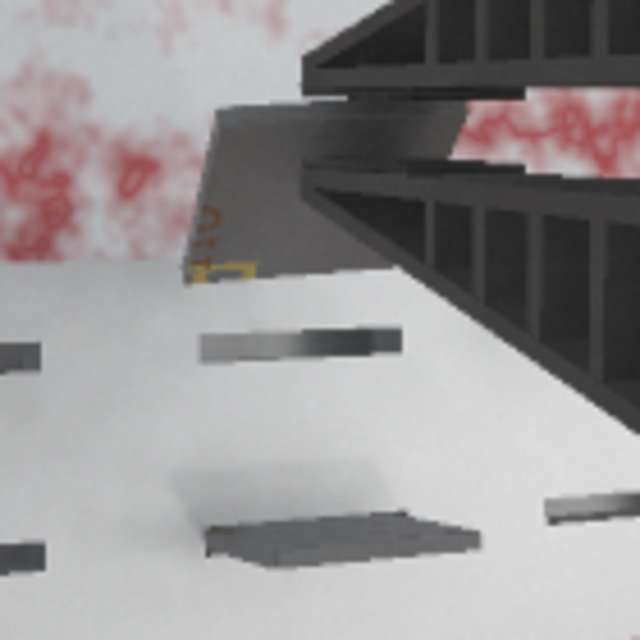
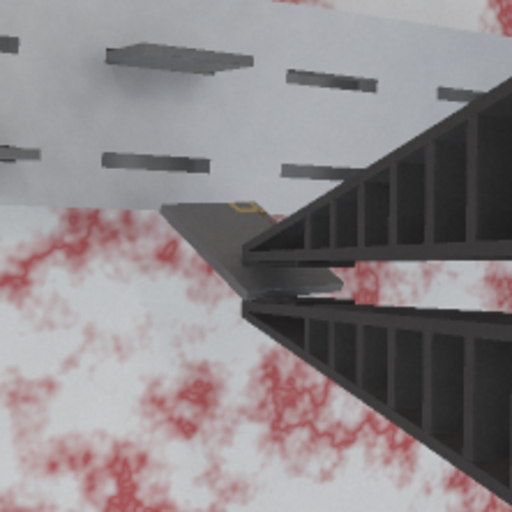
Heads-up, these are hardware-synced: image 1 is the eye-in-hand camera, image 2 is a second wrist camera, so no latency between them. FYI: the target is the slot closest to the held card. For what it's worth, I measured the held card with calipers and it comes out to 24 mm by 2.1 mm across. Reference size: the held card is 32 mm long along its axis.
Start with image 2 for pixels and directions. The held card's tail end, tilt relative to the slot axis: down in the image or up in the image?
down
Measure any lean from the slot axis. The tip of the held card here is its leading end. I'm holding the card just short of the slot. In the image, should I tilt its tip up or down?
Down
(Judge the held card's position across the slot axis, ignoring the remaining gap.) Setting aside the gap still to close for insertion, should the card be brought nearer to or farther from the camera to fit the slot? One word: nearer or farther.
nearer
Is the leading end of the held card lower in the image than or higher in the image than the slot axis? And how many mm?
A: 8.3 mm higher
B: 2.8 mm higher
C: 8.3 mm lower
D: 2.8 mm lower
C
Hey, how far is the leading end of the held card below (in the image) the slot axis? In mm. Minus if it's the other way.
+8.3
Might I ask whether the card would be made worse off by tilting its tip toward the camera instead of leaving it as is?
Yes
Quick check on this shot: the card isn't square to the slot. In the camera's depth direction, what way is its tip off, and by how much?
Toward the camera, 12°
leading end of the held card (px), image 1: (293, 268)
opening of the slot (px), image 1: (302, 344)
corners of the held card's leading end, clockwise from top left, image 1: (181, 268), (399, 251), (403, 268), (183, 286)
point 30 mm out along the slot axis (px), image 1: (417, 346)
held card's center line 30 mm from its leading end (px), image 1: (341, 119)
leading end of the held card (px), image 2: (208, 206)
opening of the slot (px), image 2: (157, 163)
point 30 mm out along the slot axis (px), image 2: (218, 165)
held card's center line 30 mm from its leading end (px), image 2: (290, 286)
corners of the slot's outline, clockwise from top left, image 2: (102, 151), (210, 158), (209, 173), (101, 167)
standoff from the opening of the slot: 13.3 mm
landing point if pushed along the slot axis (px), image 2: (182, 203)
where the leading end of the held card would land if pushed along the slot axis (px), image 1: (248, 271)
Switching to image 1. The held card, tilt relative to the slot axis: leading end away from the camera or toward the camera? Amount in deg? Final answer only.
away, 12°
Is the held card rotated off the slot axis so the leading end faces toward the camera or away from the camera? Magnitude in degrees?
away, 12°
